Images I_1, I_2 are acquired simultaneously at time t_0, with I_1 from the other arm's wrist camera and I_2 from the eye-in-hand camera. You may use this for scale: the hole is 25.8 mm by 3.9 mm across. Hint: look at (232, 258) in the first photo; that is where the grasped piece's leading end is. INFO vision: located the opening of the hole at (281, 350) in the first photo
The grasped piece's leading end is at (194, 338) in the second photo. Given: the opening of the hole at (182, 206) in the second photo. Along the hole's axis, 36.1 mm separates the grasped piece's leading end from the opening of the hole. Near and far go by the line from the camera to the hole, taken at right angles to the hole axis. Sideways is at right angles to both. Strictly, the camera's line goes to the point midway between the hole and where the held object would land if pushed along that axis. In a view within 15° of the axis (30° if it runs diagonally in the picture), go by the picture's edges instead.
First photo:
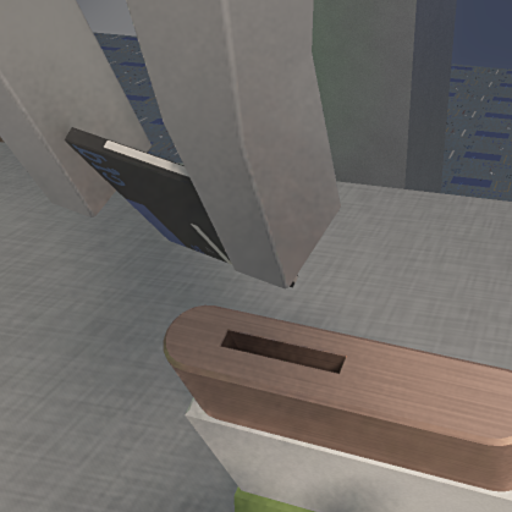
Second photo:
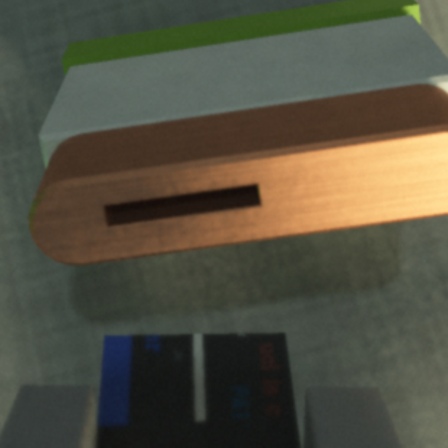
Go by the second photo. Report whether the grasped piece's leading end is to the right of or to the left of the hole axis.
right
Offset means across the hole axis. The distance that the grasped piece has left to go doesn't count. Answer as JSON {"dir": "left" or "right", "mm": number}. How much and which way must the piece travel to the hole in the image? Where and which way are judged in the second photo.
{"dir": "left", "mm": 3}
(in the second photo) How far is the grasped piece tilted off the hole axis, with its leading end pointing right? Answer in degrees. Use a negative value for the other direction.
-2
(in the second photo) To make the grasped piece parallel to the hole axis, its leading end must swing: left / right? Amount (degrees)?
2 degrees right
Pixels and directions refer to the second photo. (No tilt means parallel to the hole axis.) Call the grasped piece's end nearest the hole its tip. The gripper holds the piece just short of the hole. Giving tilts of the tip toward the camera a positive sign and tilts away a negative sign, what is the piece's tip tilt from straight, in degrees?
+13°
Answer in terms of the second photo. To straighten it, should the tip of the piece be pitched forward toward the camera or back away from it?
The tip should be pitched back away from the camera.
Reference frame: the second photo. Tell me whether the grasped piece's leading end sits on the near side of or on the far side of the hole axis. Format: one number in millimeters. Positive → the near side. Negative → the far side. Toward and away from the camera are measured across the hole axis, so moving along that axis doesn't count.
-3
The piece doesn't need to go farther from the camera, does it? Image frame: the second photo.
No, it doesn't.
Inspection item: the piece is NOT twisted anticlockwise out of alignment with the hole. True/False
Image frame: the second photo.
True
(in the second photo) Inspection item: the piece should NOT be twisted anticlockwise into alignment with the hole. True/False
False
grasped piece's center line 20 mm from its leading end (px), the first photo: (179, 201)
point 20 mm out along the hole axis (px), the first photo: (255, 294)
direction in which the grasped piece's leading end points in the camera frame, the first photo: [0.23, 0.31, 0.92]
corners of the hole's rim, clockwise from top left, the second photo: (103, 206), (257, 184), (261, 205), (107, 227)
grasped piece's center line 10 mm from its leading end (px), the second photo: (196, 396)
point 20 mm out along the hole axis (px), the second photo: (178, 261)
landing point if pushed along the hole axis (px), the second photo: (197, 223)
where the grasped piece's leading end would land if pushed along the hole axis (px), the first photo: (285, 367)
